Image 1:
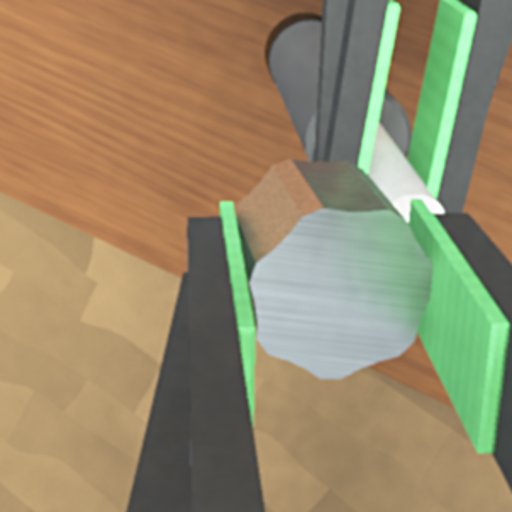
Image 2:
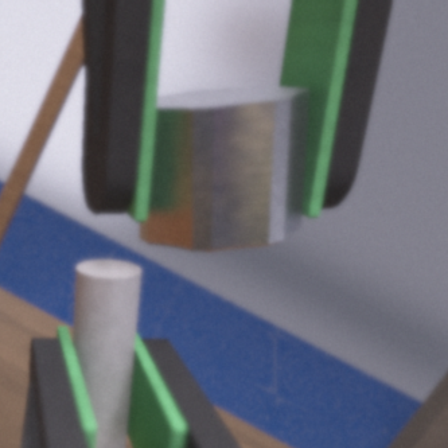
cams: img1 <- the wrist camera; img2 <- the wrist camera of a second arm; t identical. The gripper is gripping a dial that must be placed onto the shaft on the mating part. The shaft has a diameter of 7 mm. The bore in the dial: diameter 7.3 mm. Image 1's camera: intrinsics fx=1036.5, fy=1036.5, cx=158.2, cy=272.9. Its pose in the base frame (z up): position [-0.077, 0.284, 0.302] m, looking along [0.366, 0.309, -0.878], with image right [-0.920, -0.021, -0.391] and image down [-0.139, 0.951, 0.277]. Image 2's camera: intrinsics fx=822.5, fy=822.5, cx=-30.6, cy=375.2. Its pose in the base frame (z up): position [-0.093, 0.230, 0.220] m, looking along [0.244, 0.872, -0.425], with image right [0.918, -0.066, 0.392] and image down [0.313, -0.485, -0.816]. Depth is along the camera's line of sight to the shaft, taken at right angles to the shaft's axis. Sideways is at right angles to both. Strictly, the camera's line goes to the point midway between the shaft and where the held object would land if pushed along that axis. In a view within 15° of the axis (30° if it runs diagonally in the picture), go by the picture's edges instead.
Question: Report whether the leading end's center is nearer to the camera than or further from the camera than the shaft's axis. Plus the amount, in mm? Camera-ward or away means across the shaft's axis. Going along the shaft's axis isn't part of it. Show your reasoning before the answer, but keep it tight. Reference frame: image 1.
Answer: Image 1: leading end at (308, 235), shaft at (412, 226)
Image 2: leading end at (216, 230), shaft at (108, 268)
Let g be the gap along the axis, d the offset away from image 1's camera, and s the offset to the right in image 1
s ≈ -9.7 mm
In image 1 it looks -4.5 mm out along the axis: 0.41 g + 0.91 d + 0.1 s = -4.5
In image 2 it looks 4.5 mm out along the axis: 0.96 g + 0.21 d - 0.19 s = 4.5
Solving: g = 4.0 mm, d = -5.7 mm
Answer: Nearer, 5.7 mm

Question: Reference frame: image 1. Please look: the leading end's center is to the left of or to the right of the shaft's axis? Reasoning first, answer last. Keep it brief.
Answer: Leading end at (308, 235), shaft at (412, 226)
Gap along the axis ≈ 4.0 mm
Pushed straight on, it lands at (303, 221)
Its miss has a component of 95.9 px to the left
Scale that way ≈ 9.93 px/mm
Offset = 95.9 / 9.93 = 9.7 mm
Answer: Left

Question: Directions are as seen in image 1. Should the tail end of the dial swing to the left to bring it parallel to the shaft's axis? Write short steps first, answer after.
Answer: Leading end at (308, 235)
10 mm back along its center line: (332, 277)
If it were straight, that would be at (322, 275)
The difference has a component of 8.8 px to the right
At about 11.2 px/mm, that's 8.8 / 11.2 = 0.8 mm
Its tail end leans asin(0.8 / 10) = 5° that way, so its leading end points to the left
Answer: Yes

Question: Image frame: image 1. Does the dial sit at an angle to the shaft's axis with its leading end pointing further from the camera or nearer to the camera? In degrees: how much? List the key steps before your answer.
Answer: Leading end at (308, 235)
10 mm back along its center line: (332, 277)
If it were straight, that would be at (322, 275)
The difference has a component of 6.7 px further from the camera
At about 10.12 px/mm, that's 6.7 / 10.12 = 0.7 mm
Its tail end leans asin(0.7 / 10) = 4° that way, so its leading end points nearer to the camera
Answer: Nearer, 4°

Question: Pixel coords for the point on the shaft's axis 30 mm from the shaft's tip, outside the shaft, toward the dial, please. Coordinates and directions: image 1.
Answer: (498, 364)

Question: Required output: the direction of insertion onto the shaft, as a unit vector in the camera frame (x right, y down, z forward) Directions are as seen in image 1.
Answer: [0.01, -0.39, 0.92]

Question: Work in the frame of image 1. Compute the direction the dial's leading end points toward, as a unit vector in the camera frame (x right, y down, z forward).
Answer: [-0.09, -0.41, 0.91]

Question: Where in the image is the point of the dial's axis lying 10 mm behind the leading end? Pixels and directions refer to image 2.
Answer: (217, 134)

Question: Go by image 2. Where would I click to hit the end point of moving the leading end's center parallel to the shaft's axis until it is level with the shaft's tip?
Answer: (211, 267)
